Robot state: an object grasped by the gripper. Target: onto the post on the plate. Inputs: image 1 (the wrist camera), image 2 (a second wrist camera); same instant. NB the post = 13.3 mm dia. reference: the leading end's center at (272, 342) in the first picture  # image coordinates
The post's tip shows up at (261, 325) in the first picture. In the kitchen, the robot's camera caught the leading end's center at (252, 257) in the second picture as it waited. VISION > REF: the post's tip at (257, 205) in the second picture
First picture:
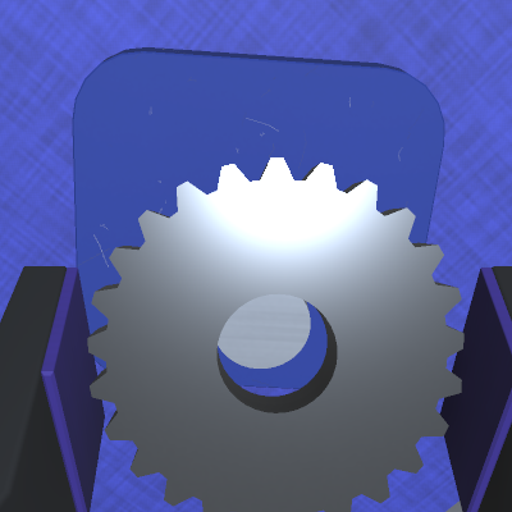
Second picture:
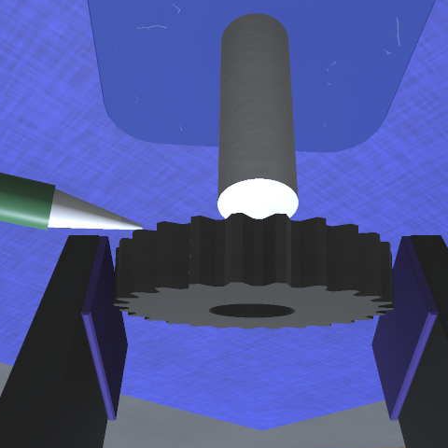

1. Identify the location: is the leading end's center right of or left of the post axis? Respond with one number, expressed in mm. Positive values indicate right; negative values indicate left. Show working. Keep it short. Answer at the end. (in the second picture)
Leading end at (252, 257), post at (257, 205)
Gap along the axis ≈ 9.0 mm
Pushed straight on, it lands at (251, 211)
Its miss has a component of 6.3 px left
Scale that way ≈ 6.04 px/mm
Offset = 6.3 / 6.04 = 1.0 mm
Final answer: -1.0
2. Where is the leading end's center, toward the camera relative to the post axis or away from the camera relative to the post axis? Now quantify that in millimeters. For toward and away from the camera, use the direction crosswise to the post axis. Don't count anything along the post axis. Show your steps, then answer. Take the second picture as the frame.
The second picture: leading end at (252, 257), post at (257, 205)
The first picture: leading end at (272, 342), post at (261, 325)
Let g be the gap along the axis, d the offset away from the second picture's camera, and s the offset to the right in the second picture
s ≈ -1.0 mm
In the second picture it looks 8.2 mm out along the axis: 0.8 g + 0.6 d = 8.2
In the first picture it looks 2.2 mm out along the axis: 0.42 g - 0.91 d - 0.04 s = 2.2
Solving: g = 8.9 mm, d = 1.8 mm
Final answer: 1.8 mm away
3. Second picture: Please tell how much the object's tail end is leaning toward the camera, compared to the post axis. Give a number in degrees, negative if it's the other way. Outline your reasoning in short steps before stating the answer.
If it were straight, the object would be seen about 58° from end-on
It's seen about 75° from end-on
Its tail end leans 75 - 58 = 17° away from the camera, so its leading end points toward the camera
Final answer: -17
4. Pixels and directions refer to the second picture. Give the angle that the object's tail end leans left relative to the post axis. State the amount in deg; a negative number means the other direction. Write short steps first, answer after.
Leading end at (252, 257)
10 mm back along its center line: (251, 319)
If it were straight, that would be at (252, 313)
The difference has a component of 1.5 px left
At about 6.5 px/mm, that's 1.5 / 6.5 = 0.2 mm
Its tail end leans asin(0.2 / 10) = 1° that way, so its leading end points right
Final answer: 1
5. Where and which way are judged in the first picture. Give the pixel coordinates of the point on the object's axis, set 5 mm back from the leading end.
(275, 349)
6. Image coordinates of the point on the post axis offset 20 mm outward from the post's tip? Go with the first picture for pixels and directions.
(268, 399)
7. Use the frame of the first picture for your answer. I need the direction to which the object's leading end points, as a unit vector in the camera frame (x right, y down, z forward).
[-0.02, -0.17, 0.99]
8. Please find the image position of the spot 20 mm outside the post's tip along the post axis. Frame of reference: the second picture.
(259, 314)
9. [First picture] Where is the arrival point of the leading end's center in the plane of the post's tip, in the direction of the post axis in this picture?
(268, 313)
